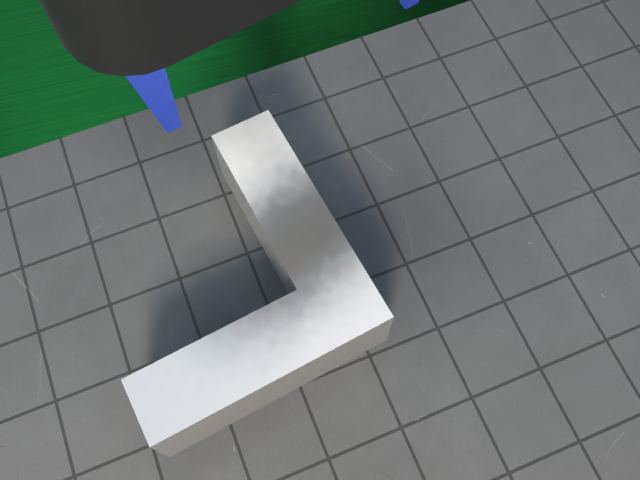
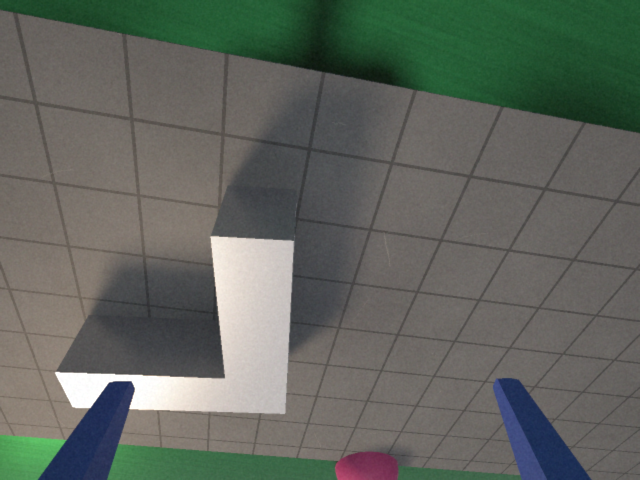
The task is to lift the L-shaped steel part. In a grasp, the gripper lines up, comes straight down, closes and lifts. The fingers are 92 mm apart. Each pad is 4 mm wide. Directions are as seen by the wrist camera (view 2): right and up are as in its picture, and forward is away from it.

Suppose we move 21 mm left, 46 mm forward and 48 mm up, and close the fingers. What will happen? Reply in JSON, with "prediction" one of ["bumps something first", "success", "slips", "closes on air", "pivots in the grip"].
{"prediction": "pivots in the grip"}

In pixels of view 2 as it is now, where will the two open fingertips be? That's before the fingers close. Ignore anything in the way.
(131, 208) and (383, 208)
